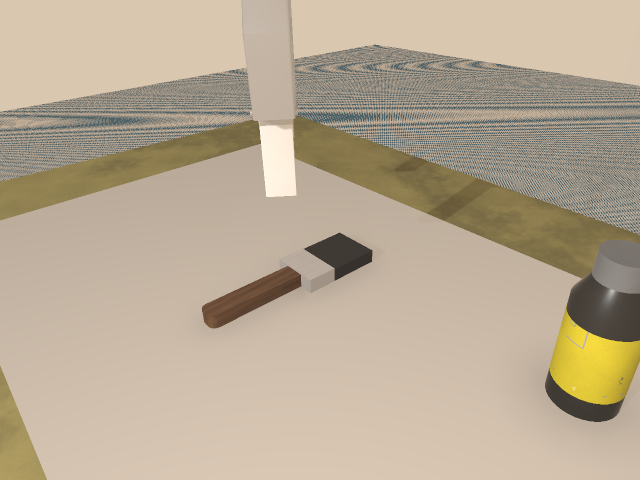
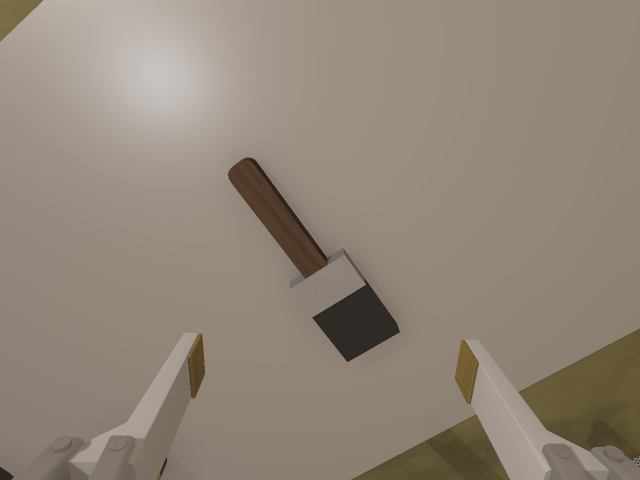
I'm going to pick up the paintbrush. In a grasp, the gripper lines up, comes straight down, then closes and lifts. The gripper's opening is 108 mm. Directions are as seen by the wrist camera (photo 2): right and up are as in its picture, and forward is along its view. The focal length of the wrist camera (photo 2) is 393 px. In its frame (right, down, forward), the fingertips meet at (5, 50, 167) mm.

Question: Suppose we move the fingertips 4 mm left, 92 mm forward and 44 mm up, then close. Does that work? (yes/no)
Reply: yes

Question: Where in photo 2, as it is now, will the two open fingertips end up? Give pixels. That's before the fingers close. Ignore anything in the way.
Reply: (239, 246) and (403, 251)

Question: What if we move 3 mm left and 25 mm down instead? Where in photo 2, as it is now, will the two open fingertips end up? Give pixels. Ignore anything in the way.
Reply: (198, 412) and (451, 417)

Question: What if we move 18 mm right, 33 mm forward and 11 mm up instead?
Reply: (257, 312) and (469, 318)
